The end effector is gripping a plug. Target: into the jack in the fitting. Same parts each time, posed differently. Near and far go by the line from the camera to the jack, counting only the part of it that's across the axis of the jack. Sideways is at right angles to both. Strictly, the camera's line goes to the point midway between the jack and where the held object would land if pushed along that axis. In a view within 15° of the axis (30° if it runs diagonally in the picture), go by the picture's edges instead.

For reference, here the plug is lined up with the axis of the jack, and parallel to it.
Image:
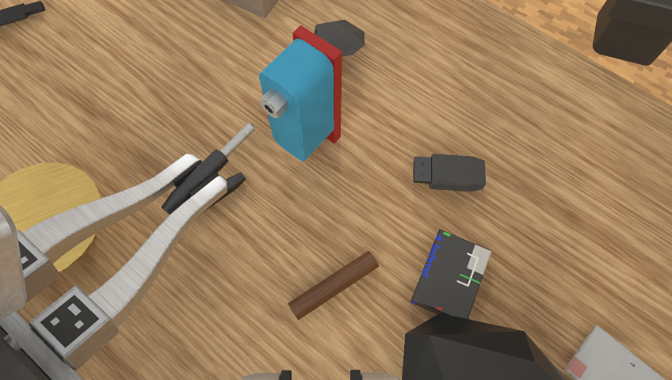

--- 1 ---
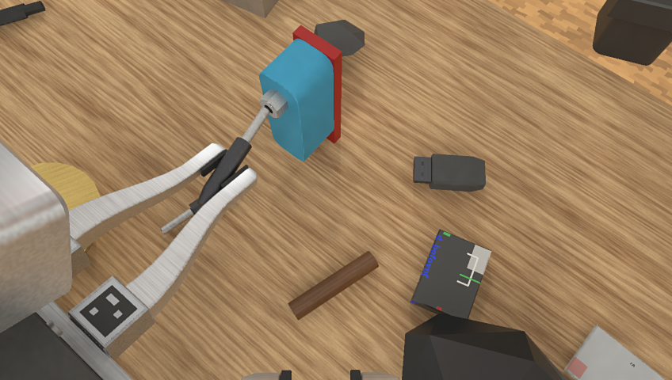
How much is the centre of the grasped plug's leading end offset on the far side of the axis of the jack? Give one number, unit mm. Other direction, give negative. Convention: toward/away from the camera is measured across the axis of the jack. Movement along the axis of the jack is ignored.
-1
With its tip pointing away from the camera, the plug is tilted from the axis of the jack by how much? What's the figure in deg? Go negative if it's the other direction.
+5
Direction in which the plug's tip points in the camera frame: [0.46, -0.82, 0.35]

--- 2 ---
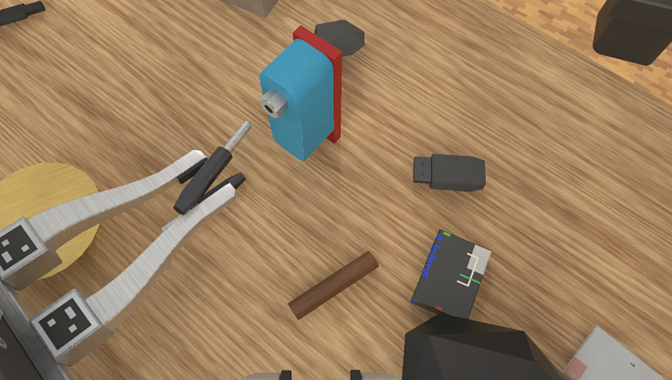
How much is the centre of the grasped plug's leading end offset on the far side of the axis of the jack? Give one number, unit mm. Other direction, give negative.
+4
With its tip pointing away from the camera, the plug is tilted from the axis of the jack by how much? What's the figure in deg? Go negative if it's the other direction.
+15
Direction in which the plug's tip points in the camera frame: [0.44, -0.73, 0.52]

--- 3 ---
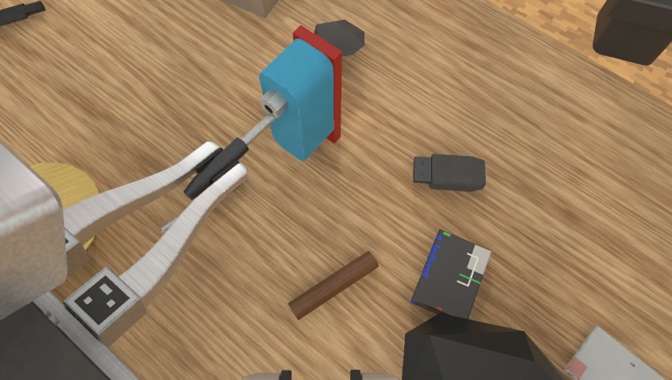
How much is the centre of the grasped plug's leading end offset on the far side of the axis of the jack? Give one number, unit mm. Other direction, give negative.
+2
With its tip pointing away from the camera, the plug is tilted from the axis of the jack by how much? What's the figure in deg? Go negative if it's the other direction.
-1
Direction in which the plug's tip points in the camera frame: [0.65, -0.70, 0.30]

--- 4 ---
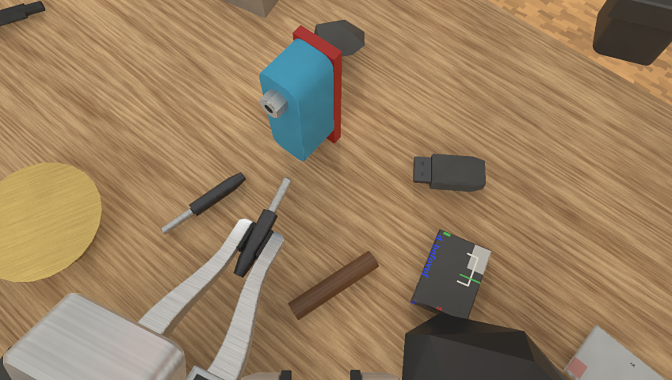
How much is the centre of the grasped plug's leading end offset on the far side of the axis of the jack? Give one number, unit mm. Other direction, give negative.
+20
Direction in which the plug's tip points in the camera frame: [0.41, -0.86, 0.29]
